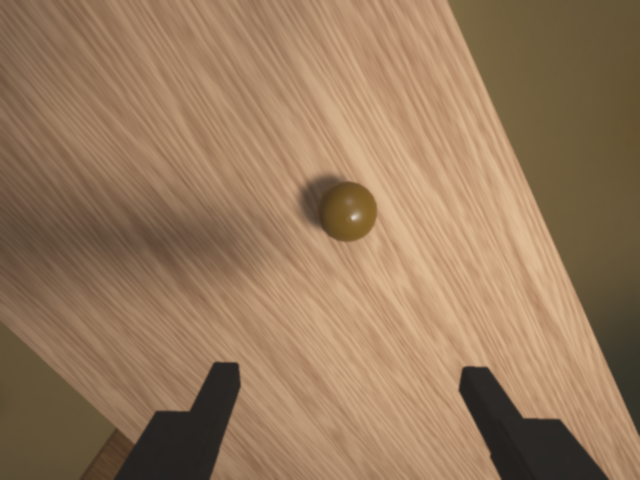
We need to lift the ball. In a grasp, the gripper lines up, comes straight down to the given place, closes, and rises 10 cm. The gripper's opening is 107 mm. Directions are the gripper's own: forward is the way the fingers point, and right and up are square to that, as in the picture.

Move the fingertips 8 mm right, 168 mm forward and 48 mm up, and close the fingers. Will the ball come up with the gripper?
Yes.

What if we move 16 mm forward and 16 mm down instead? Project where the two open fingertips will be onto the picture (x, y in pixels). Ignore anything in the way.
(250, 374) and (442, 378)

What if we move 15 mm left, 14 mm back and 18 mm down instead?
(205, 424) and (433, 429)

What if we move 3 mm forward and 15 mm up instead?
(240, 343) and (460, 347)
